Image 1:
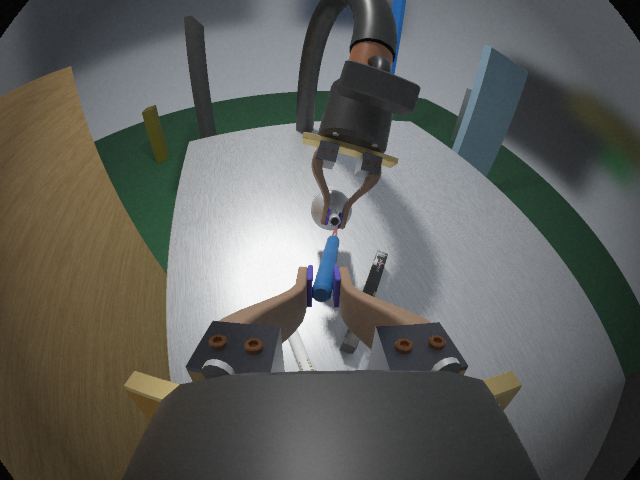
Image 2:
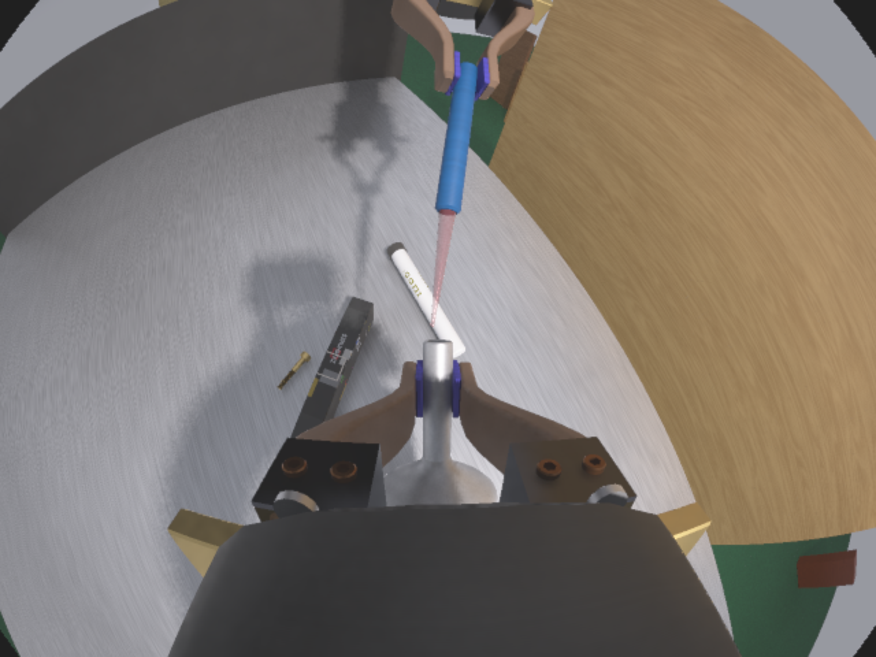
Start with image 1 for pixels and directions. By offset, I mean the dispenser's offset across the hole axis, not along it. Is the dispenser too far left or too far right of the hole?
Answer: right

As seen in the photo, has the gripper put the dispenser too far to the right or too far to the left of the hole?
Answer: It has put it too far to the right.

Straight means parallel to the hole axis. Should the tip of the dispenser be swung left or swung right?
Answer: It should be swung left.

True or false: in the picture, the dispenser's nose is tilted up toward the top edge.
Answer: True

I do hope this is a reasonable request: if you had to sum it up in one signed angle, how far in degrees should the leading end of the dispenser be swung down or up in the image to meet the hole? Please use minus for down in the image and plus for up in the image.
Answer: -2.4°

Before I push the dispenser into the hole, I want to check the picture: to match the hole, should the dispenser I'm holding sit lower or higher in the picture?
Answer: higher

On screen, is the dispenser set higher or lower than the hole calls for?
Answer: lower
